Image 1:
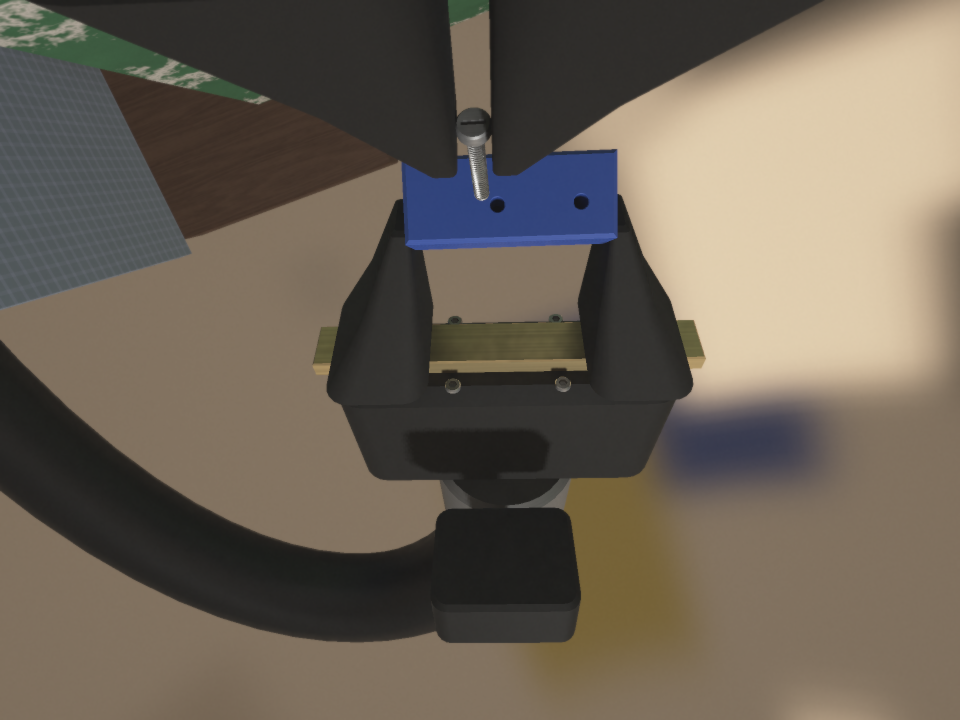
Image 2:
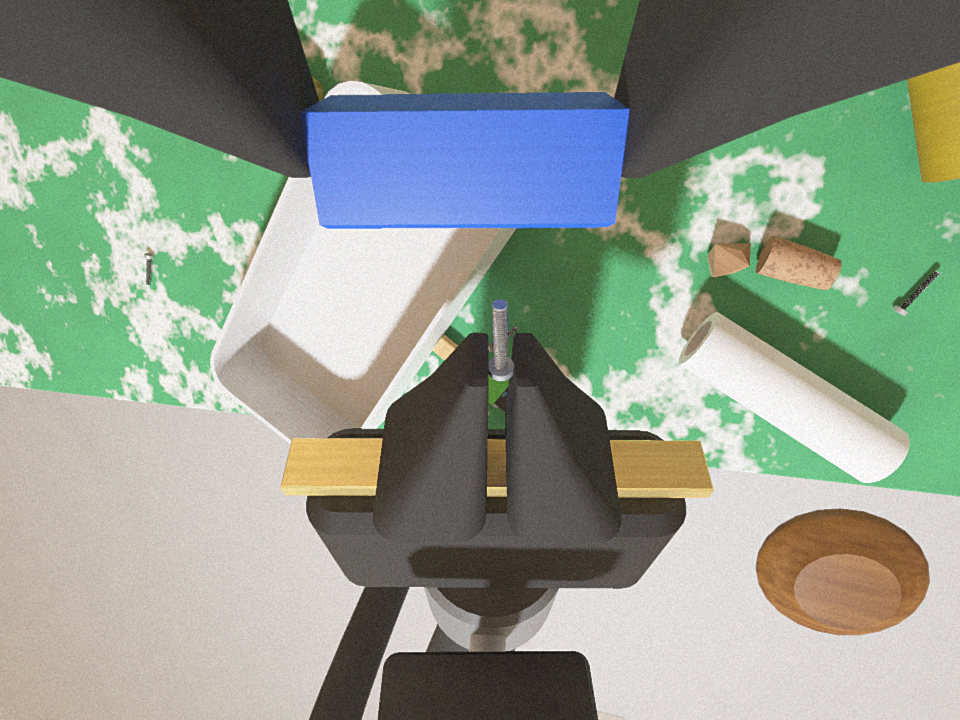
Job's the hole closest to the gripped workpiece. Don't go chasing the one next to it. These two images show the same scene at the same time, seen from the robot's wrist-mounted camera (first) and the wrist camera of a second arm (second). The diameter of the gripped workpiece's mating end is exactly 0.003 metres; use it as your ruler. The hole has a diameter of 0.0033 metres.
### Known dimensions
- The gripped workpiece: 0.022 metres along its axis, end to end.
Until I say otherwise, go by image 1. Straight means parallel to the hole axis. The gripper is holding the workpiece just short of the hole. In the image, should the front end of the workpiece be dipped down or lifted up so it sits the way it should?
up

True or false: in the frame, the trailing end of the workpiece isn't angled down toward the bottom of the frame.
True

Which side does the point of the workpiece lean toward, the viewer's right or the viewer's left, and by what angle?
The viewer's right, 2°

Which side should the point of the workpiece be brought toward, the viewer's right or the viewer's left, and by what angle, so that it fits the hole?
The viewer's left, 2°

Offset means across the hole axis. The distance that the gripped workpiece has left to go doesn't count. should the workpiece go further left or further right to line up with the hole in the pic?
further right

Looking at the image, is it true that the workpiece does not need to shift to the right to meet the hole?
No

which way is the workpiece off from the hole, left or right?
left
